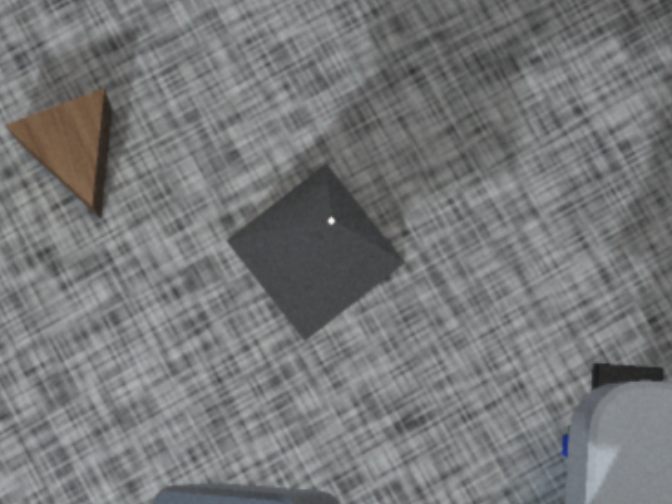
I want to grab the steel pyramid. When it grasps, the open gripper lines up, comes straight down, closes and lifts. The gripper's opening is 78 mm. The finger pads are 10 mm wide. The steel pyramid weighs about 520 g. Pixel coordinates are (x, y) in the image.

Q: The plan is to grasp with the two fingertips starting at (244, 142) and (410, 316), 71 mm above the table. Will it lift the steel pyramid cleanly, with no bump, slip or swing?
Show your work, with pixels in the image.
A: Way in: clear.
The fingers overlap it by 13 mm from their tips.
Width at the pads: 8 mm
Once gripped, the pads press on it about 15° from head-on.
Weight: about 520 g
Center of mass: (319, 244), 0 mm horizontally from the middle of where it's gripped
The pads can hold that.
Answer: Yes.
